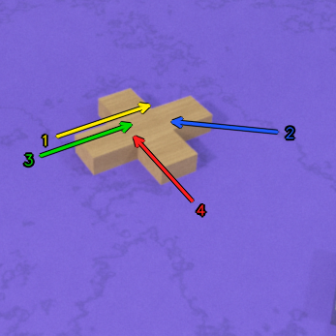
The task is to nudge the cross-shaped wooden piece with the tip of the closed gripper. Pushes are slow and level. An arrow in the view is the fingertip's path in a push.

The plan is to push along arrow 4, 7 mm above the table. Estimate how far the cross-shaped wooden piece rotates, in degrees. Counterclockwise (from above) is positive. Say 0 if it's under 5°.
-14
